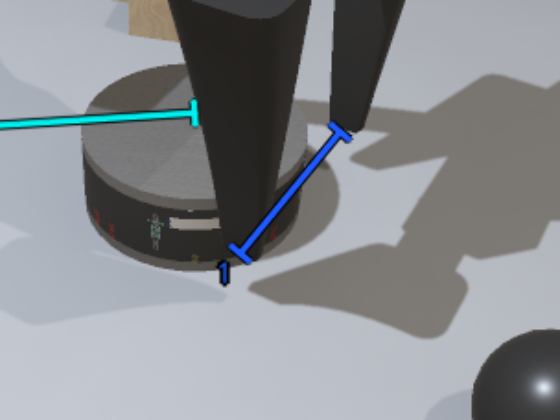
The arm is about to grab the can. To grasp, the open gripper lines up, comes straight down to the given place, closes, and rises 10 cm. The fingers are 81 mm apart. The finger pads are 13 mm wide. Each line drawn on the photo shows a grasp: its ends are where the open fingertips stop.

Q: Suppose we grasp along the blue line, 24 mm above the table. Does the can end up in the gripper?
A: No
